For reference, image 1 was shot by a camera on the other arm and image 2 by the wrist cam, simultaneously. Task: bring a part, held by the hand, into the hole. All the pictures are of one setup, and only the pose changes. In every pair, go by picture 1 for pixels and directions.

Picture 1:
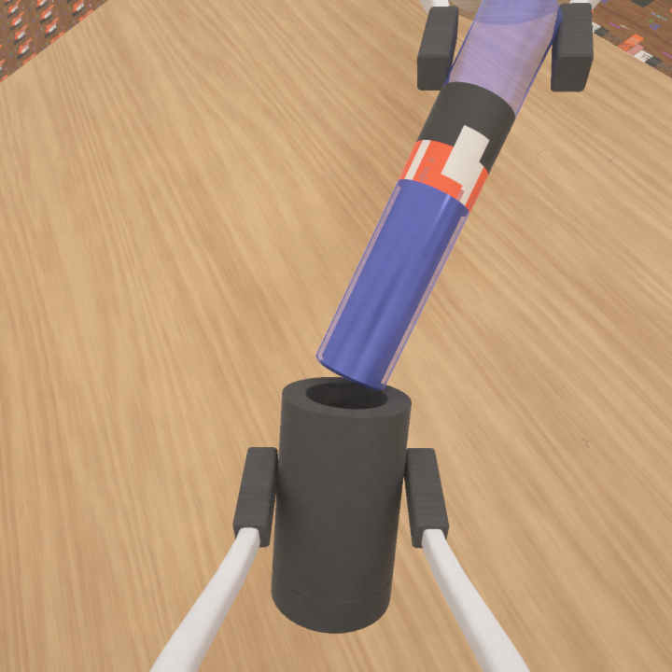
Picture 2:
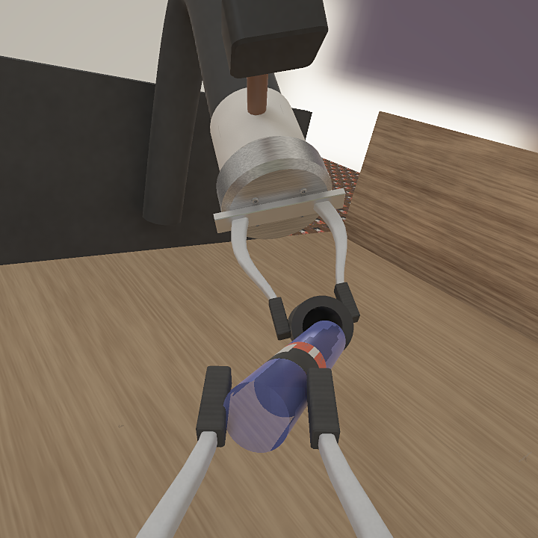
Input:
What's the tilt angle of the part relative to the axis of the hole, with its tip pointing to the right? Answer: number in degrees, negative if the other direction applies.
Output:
-21
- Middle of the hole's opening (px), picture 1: (346, 395)
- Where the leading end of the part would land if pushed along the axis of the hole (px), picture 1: (347, 387)
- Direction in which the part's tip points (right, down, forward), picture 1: [-0.43, 0.90, 0.08]
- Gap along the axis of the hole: 4 mm

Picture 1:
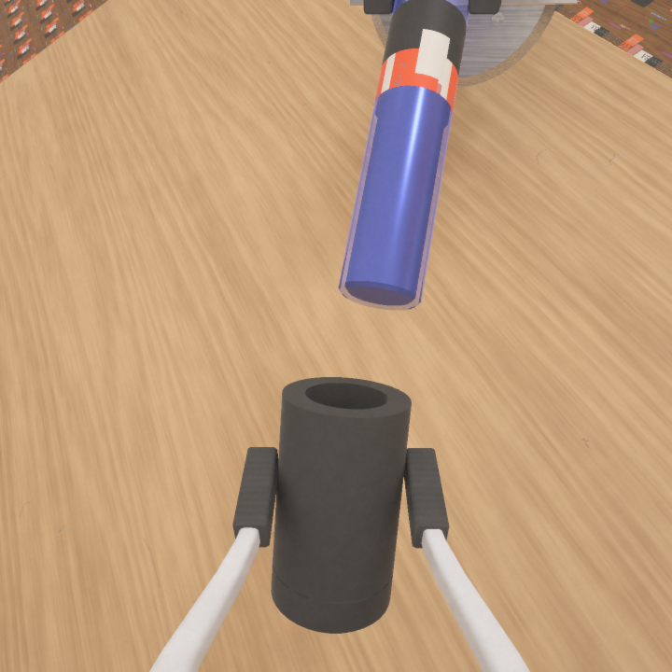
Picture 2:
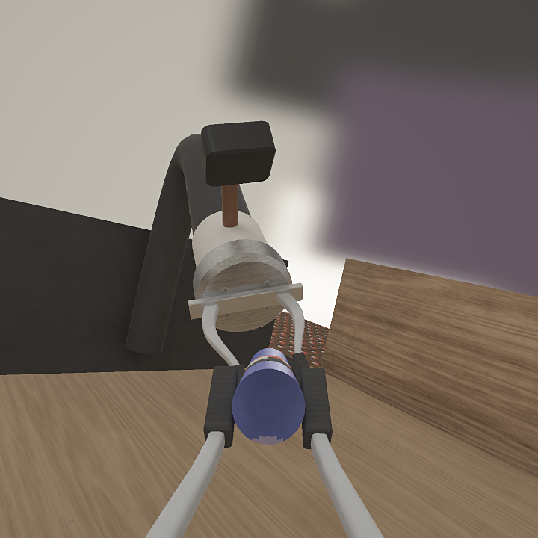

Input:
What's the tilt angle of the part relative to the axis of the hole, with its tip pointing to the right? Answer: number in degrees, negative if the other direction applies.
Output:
-5
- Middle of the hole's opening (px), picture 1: (346, 395)
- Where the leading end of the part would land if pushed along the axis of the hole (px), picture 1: (369, 398)
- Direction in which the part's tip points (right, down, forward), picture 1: [-0.19, 0.97, -0.18]
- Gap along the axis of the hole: 26 mm

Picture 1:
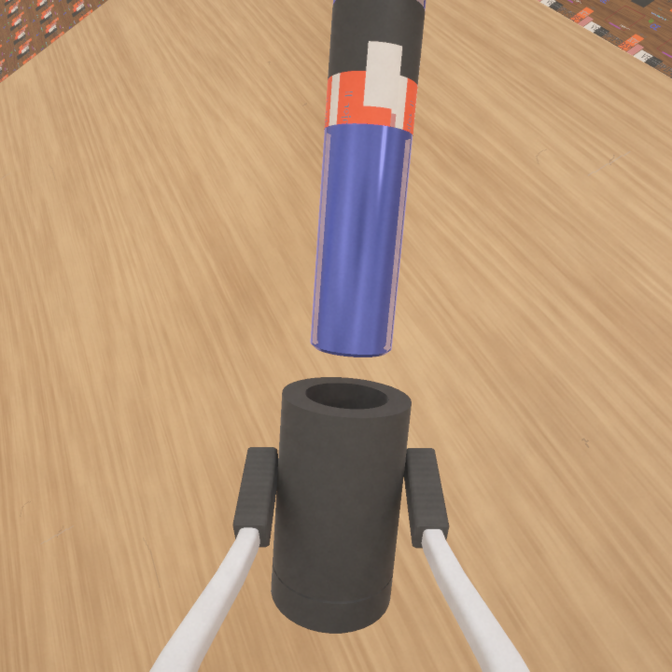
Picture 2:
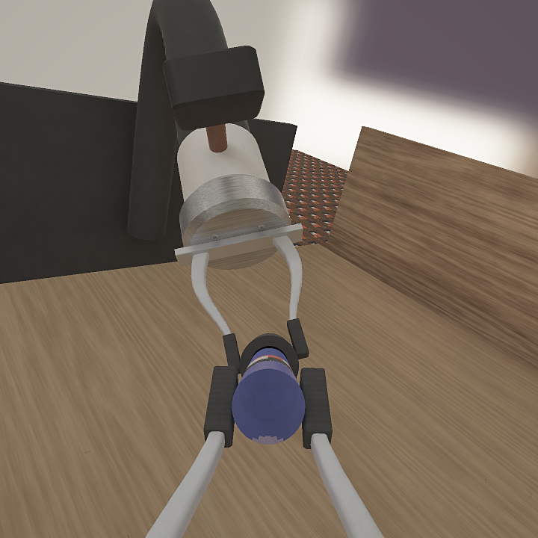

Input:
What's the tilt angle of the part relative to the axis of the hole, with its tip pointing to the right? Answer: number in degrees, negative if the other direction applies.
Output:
0
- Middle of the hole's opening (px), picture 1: (346, 395)
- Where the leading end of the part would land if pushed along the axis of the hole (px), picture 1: (346, 395)
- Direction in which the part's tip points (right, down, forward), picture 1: [-0.08, 0.98, 0.20]
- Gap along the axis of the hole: 13 mm
